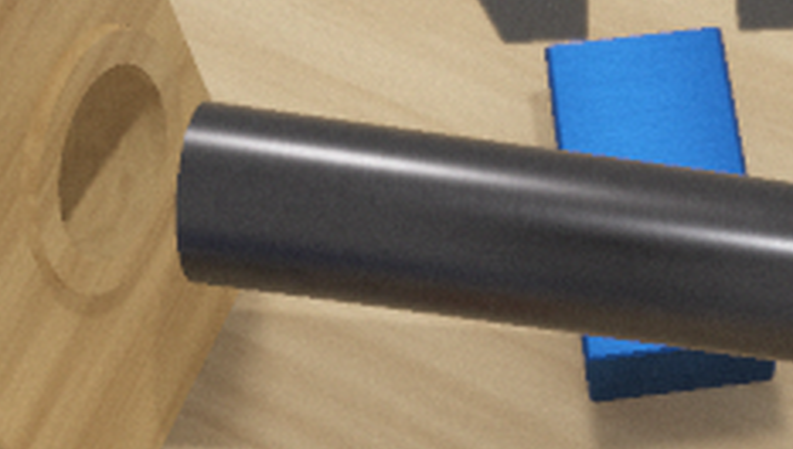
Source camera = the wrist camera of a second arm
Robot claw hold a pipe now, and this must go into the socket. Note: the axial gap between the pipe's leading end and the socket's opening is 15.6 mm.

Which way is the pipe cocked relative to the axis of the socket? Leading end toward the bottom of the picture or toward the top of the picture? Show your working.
Leading end at (201, 192)
50 mm back along its center line: (478, 230)
If it were straight, that would be at (460, 263)
The difference has a component of 36.9 px toward the top of the picture
At about 5.65 px/mm, that's 36.9 / 5.65 = 6.5 mm
Its rear end leans asin(6.5 / 50) = 7° that way, so its leading end points toward the bottom of the picture
Answer: Down

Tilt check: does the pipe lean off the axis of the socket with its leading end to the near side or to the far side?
Near side

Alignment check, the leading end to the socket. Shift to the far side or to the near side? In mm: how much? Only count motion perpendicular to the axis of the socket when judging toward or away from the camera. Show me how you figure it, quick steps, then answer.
Leading end at (201, 192), socket at (115, 164)
Gap along the axis ≈ 15.6 mm
Pushed straight in, it lands at (122, 170)
Its miss has a component of 8.2 px to the far side
Scale that way ≈ 2.87 px/mm
Offset = 8.2 / 2.87 = 2.9 mm
Answer: 2.9 mm to the near side

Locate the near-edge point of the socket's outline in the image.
(62, 149)

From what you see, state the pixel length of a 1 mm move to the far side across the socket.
2.9

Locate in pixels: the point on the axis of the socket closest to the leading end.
(194, 186)
